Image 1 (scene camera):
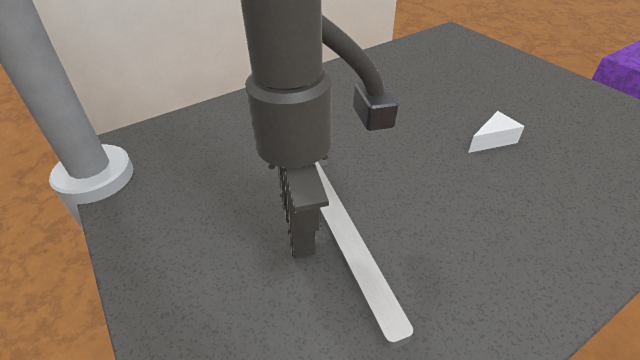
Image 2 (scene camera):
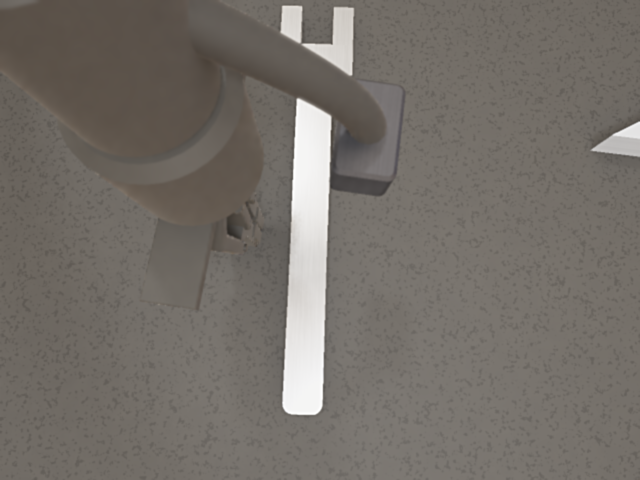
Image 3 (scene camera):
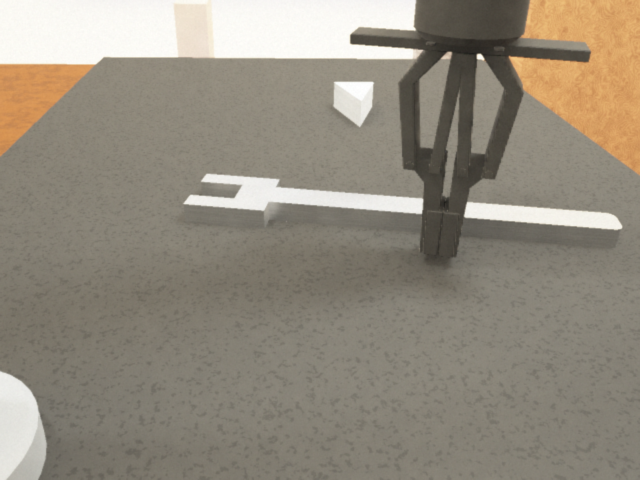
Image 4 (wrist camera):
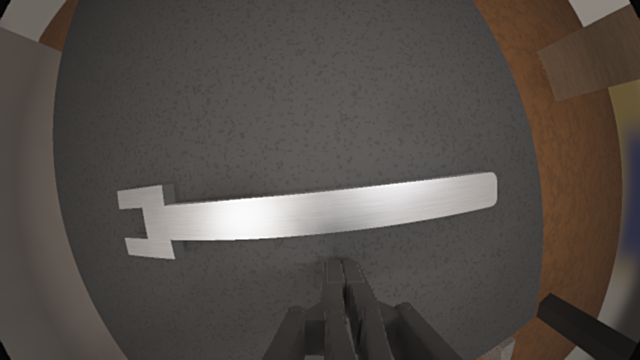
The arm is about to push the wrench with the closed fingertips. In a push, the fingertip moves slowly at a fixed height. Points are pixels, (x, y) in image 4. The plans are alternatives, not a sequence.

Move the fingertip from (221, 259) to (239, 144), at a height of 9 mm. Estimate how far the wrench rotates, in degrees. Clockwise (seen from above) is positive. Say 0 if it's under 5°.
26

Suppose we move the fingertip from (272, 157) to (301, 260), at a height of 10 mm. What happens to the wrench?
It slides, and turns clockwise by about 10° (seen from above).

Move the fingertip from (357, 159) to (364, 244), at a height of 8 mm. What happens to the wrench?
It slides, and turns clockwise by about 20° (seen from above).

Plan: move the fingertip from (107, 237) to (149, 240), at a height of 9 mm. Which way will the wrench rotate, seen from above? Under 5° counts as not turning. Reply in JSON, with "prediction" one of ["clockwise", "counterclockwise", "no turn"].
{"prediction": "no turn"}

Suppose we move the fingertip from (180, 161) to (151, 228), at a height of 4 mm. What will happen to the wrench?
It slides, and turns counterclockwise by about 15° (seen from above).

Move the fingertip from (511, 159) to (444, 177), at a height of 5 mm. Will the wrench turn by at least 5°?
No

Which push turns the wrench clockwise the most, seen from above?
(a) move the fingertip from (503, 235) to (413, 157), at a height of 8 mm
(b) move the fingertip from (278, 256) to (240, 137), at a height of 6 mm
(b)
